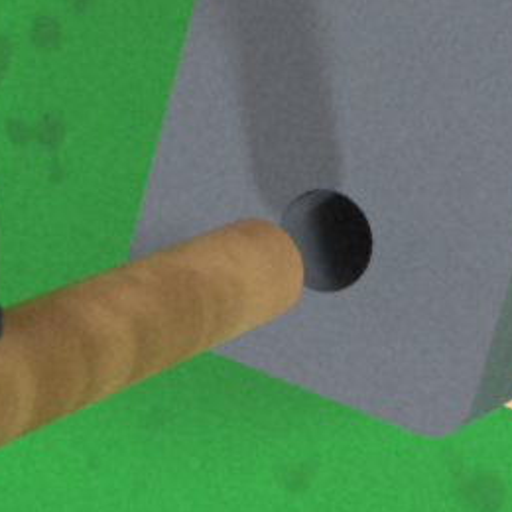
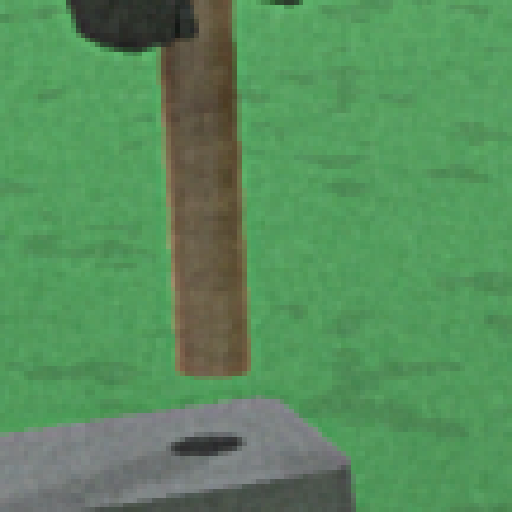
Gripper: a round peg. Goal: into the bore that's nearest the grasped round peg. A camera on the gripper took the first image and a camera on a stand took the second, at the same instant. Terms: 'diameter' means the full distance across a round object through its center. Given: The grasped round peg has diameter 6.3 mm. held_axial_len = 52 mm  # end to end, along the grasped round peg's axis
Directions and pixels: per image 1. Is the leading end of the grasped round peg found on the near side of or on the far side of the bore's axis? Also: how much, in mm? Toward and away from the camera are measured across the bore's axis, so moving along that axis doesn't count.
Far side, 1.4 mm
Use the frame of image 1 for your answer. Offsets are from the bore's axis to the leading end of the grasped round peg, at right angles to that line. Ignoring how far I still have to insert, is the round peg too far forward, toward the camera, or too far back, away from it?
It's too far back.
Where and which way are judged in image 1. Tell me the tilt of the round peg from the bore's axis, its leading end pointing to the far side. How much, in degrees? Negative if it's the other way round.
-2
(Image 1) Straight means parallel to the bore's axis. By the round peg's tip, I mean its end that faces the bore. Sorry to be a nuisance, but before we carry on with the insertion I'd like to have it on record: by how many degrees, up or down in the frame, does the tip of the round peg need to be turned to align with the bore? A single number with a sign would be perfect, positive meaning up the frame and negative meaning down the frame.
-4°
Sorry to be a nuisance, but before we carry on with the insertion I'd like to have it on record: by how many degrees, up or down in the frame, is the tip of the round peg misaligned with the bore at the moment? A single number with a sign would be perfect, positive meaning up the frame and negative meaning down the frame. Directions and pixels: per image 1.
+4°
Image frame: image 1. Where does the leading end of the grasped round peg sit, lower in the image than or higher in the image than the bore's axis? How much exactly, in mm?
Lower, 0.5 mm
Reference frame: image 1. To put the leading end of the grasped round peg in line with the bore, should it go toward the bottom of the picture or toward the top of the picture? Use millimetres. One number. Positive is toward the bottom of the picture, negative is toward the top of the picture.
-0.5
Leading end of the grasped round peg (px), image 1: (256, 268)
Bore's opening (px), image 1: (324, 240)
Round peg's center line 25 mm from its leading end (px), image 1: (14, 370)
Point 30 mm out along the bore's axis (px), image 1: (60, 314)
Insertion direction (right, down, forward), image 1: [0.25, -0.11, 0.96]
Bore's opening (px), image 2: (206, 444)
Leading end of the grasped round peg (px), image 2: (214, 369)
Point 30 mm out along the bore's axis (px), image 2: (162, 97)
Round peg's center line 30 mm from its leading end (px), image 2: (195, 11)
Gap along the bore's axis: 6.8 mm
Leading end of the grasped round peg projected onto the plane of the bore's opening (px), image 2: (223, 445)
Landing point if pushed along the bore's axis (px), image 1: (307, 254)
